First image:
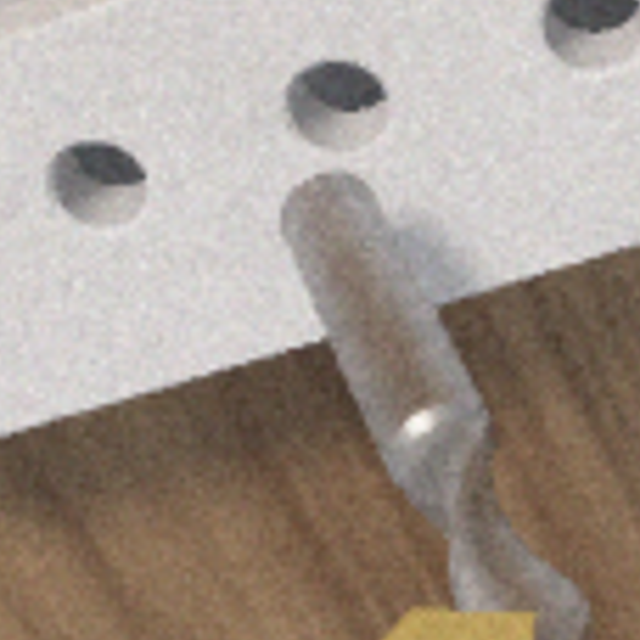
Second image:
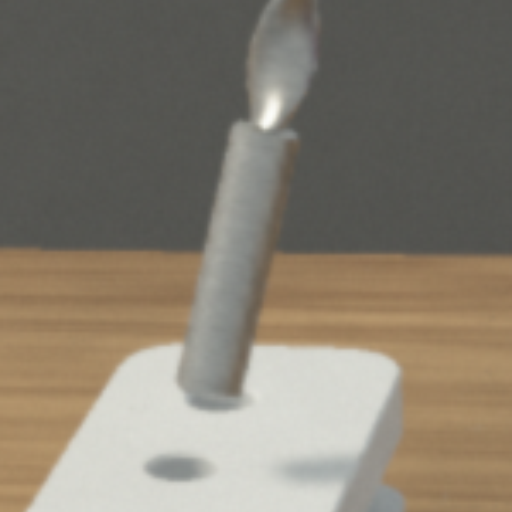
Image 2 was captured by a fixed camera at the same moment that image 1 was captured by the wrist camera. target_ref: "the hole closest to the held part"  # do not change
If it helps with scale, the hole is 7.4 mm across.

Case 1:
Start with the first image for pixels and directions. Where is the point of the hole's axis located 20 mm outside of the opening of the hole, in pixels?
[307, 247]

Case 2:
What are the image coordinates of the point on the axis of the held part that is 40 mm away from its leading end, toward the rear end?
[504, 574]

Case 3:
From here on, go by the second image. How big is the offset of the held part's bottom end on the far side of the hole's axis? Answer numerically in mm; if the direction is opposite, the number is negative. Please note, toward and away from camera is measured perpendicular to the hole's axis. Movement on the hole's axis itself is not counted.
-2.0

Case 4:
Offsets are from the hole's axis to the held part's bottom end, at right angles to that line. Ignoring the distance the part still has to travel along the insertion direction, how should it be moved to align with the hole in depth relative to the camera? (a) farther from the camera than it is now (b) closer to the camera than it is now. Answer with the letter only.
a

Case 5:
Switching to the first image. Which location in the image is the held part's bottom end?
[325, 209]

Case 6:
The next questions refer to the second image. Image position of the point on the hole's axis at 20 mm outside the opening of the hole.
[175, 289]

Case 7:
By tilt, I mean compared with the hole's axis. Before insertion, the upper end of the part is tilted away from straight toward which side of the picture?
Right

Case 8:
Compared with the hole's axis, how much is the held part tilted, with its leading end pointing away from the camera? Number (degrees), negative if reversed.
-15.2

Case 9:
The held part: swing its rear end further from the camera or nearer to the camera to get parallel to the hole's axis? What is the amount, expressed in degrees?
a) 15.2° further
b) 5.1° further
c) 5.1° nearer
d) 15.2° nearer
d

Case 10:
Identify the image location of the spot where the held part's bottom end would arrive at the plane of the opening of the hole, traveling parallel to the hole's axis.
[210, 472]

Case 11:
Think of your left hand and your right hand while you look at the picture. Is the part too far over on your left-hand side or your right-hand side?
It's too far over on the right-hand side.

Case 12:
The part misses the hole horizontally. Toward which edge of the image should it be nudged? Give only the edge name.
left

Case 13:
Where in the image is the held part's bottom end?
[207, 395]

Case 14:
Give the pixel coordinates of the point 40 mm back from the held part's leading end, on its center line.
[291, 20]

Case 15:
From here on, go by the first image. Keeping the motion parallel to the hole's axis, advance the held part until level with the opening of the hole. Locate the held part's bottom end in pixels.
[338, 152]

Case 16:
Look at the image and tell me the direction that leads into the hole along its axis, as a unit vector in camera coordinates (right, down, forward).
[0.00, -0.45, 0.89]

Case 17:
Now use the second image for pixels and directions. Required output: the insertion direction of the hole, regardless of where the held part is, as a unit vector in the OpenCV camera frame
[0.08, 0.92, 0.39]

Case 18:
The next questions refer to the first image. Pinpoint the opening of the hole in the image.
[338, 110]

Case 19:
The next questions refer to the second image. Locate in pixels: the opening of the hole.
[183, 466]

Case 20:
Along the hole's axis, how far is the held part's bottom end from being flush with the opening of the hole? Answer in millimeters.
8.7 mm

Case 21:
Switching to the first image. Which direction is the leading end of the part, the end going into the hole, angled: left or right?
left

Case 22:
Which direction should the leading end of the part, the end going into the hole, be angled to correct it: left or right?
right
